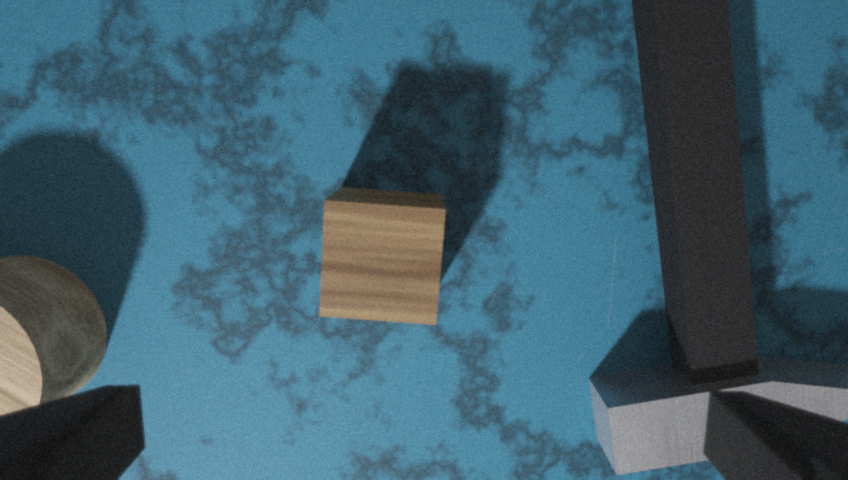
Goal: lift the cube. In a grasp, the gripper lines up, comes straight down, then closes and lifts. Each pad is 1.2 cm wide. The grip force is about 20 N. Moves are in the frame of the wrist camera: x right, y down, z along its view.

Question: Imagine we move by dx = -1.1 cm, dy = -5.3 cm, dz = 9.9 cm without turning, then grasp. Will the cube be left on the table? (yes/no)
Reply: yes
